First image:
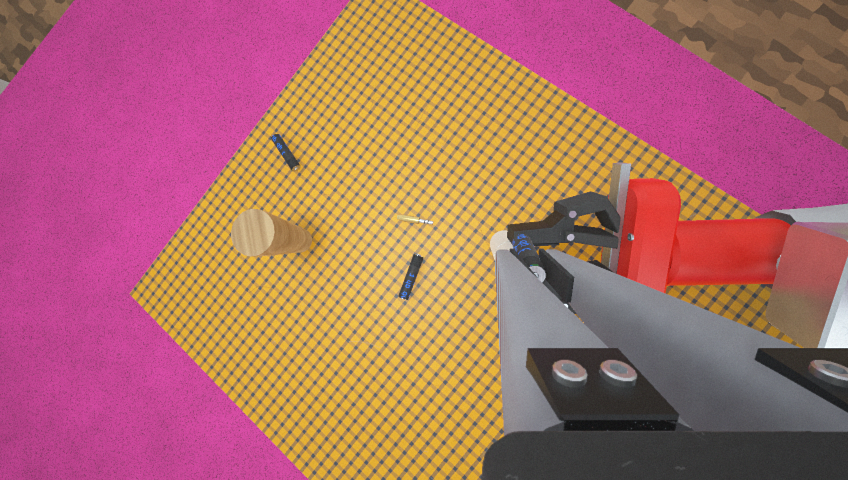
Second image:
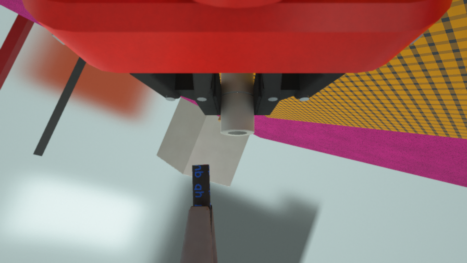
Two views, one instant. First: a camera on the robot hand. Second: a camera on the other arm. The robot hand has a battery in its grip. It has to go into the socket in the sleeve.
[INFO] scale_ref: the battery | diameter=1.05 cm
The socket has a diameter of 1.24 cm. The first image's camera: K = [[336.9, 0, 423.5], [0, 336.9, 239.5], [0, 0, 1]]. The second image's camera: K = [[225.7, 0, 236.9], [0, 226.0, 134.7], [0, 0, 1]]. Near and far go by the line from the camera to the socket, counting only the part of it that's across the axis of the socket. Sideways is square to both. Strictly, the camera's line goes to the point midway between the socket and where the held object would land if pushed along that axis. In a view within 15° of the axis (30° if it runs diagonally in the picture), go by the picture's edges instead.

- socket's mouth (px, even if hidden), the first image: (515, 268)
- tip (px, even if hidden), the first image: (521, 242)
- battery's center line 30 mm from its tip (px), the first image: (529, 263)
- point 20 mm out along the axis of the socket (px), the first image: (521, 280)
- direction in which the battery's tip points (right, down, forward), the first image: [0.14, -0.32, 0.94]
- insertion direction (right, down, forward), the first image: [0.09, -0.28, 0.96]
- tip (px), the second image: (200, 164)
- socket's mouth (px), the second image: (237, 133)
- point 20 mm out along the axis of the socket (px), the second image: (237, 165)
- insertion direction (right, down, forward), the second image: [0.00, -0.99, 0.17]
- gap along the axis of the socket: 19.4 mm
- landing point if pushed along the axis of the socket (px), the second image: (201, 133)
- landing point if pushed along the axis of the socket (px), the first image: (515, 233)

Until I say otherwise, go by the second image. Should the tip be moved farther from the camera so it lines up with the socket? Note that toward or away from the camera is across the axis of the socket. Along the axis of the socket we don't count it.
no

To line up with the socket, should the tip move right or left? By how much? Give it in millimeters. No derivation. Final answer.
right, 22.6 mm

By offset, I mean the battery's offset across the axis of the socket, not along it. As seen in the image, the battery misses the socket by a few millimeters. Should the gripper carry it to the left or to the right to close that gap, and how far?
To the right, 22.6 mm

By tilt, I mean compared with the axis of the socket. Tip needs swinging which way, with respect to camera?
Away from the camera.

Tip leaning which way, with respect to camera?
Toward the camera.

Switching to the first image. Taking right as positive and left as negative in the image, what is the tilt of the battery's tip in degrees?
4°
